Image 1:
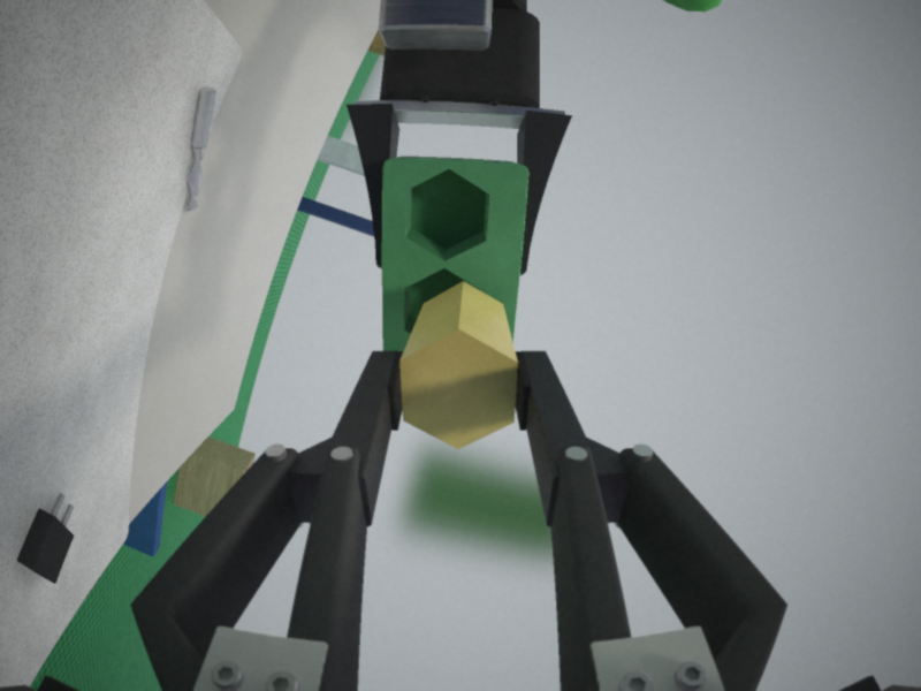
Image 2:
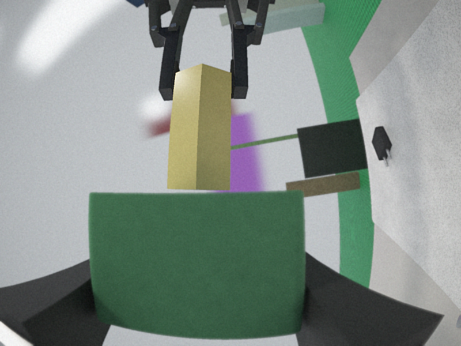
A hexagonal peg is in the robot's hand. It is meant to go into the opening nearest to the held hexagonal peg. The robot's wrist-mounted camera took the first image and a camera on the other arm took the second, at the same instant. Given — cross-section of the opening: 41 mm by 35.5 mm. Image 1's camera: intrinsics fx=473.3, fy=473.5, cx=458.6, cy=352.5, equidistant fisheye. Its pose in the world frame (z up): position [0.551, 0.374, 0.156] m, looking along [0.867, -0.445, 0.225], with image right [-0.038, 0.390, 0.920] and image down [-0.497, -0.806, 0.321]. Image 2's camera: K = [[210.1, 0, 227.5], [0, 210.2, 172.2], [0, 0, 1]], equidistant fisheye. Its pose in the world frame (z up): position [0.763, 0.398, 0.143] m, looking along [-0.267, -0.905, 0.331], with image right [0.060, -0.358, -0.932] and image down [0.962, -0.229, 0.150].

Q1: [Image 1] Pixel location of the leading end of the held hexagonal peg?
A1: (463, 325)
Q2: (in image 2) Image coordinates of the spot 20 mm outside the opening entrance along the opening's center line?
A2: (215, 169)
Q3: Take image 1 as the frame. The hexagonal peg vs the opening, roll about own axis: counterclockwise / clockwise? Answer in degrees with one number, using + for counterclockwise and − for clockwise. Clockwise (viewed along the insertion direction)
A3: 2.9
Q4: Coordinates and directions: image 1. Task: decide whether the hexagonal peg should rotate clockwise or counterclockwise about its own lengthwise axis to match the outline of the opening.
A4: clockwise
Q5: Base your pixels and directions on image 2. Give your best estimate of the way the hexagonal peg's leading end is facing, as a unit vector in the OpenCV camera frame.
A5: [-0.01, 1.00, -0.10]
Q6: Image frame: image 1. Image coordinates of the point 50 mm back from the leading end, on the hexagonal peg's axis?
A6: (460, 366)
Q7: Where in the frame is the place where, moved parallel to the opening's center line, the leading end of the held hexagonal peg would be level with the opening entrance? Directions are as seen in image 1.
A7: (463, 318)
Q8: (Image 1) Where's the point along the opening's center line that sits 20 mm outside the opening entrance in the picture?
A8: (441, 327)
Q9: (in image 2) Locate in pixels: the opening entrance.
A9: (215, 204)
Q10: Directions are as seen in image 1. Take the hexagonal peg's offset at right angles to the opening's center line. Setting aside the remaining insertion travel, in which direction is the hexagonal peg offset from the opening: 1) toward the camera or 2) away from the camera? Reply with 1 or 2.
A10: 2
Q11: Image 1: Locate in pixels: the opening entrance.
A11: (442, 311)
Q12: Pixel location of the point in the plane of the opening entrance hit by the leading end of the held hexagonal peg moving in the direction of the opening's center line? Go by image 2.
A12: (199, 204)
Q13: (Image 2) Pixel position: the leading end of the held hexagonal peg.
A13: (199, 190)
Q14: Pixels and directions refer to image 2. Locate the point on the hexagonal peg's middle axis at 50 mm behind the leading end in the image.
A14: (202, 109)
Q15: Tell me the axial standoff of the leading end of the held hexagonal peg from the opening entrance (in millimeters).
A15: 8.5 mm
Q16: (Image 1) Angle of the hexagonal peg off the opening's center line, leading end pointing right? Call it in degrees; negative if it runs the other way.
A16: 1.8
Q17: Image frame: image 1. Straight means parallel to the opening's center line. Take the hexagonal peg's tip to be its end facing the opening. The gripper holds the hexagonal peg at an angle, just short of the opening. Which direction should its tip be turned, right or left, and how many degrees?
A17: Left, 1.8 degrees
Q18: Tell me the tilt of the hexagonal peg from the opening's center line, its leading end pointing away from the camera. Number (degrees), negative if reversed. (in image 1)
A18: 5.4
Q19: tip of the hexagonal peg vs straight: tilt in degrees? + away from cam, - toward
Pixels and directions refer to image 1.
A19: +5.4°
